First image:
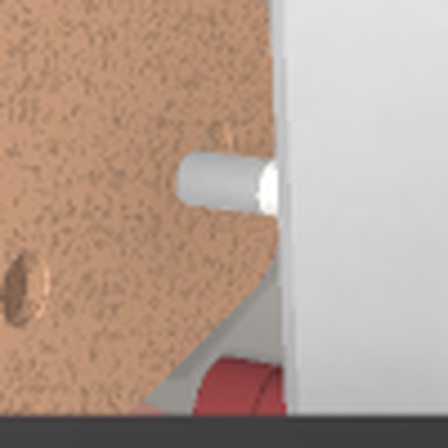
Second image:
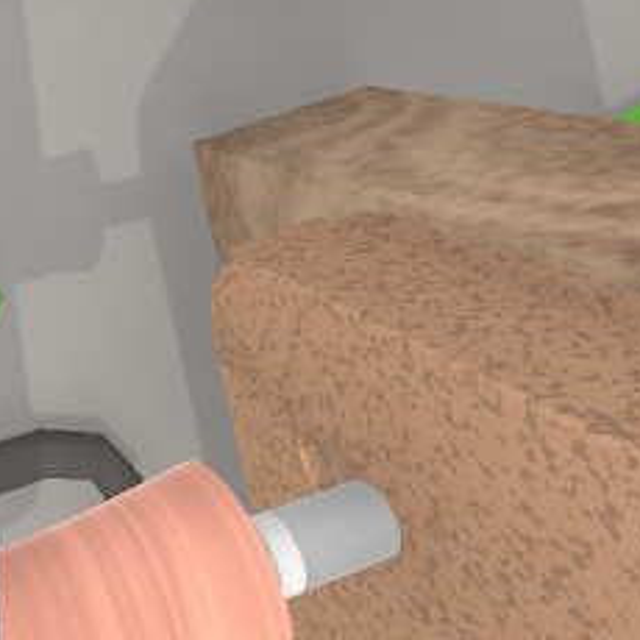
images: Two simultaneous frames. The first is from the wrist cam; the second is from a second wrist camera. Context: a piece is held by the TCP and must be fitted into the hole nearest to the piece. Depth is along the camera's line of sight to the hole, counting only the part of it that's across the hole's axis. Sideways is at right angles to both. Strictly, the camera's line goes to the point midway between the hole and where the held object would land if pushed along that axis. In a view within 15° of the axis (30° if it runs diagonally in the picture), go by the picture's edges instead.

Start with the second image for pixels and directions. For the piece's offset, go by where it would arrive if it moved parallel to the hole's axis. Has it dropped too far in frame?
Yes
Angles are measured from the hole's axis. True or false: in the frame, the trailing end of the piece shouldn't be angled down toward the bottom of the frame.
False
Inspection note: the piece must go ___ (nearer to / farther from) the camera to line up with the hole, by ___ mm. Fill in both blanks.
Farther from, 5.9 mm
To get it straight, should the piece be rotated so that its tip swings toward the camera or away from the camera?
Toward the camera
